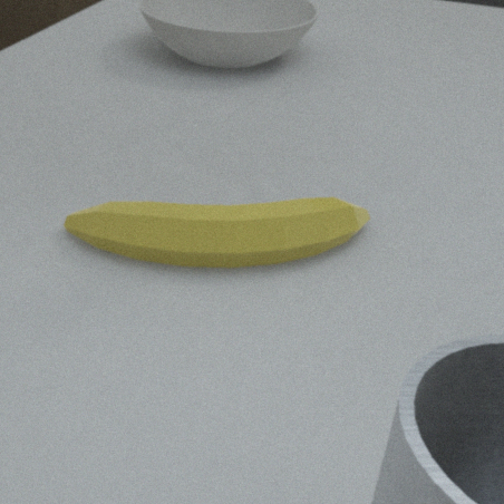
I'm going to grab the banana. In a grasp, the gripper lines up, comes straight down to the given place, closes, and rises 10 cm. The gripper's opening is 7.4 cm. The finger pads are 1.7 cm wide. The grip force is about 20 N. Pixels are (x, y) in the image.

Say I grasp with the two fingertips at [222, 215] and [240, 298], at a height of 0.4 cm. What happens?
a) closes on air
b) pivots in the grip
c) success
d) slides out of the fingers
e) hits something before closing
c
